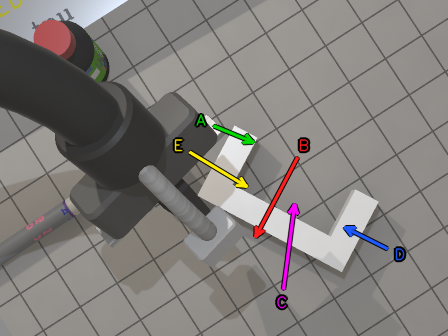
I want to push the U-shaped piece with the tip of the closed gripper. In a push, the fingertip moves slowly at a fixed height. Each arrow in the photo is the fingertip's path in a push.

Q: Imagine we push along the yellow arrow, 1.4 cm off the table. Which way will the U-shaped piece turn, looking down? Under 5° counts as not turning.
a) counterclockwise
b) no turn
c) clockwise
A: b

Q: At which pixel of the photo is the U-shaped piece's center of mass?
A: (282, 208)

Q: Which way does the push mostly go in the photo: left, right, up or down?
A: right

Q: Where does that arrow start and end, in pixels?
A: From (190, 152) to (245, 186)
